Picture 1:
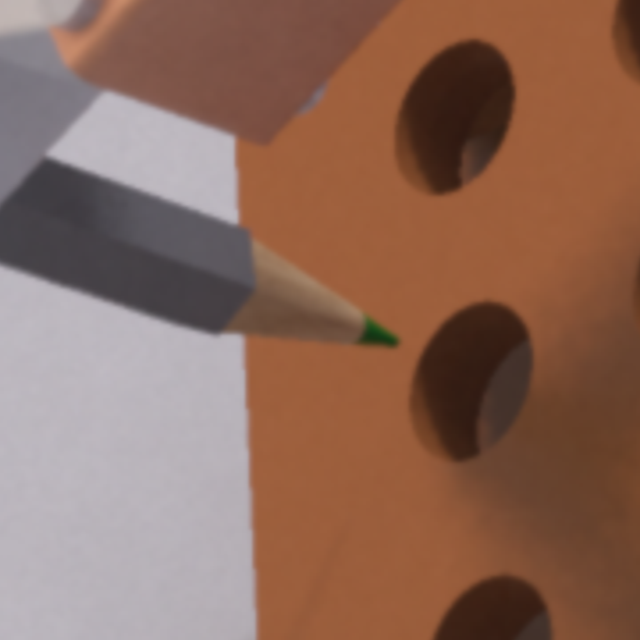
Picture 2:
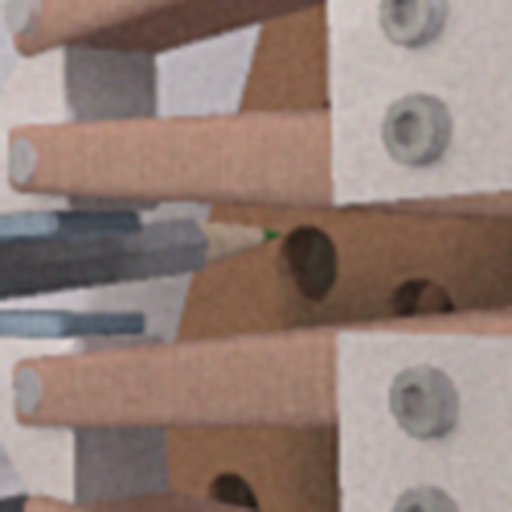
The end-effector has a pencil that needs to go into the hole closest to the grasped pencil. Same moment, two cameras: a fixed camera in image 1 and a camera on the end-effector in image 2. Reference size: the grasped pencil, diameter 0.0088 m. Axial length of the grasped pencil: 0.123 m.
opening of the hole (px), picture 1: (470, 381)
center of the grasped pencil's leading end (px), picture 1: (395, 342)
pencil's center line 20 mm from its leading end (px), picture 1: (202, 274)
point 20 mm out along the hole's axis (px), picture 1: (271, 296)
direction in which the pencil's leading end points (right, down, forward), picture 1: [0.67, 0.24, 0.70]
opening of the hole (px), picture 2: (306, 263)
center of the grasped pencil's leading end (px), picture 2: (278, 233)
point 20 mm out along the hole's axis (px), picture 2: (211, 265)
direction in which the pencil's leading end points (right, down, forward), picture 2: [0.83, -0.10, 0.55]
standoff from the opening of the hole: 3.5 mm
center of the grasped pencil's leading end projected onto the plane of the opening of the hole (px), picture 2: (294, 233)
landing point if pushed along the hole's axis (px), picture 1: (428, 356)
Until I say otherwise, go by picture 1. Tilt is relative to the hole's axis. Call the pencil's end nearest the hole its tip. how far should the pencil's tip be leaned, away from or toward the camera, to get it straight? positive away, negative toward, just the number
-4°
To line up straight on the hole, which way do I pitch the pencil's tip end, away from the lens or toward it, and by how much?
Toward the lens, 4°
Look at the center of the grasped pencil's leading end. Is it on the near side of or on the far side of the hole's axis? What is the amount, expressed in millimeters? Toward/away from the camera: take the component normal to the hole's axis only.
5.0 mm to the far side
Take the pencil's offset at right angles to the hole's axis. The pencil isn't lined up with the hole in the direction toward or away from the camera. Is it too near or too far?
Too far
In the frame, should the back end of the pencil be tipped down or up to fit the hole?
up
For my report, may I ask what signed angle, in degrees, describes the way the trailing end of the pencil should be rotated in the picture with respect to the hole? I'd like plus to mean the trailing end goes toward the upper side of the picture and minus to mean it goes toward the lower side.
+3°
